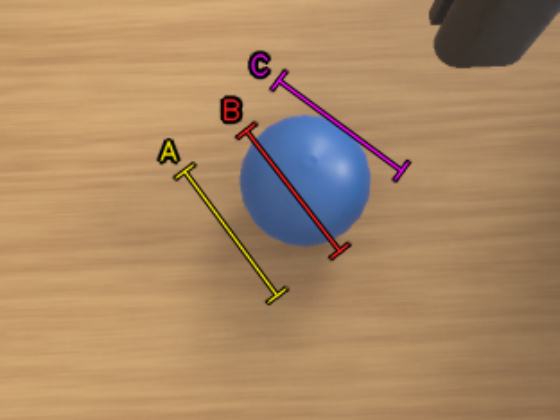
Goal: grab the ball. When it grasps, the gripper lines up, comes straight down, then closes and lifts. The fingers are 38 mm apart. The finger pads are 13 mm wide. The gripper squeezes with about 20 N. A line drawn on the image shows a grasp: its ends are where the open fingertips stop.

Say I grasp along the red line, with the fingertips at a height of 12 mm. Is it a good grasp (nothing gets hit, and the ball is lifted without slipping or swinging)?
Yes.
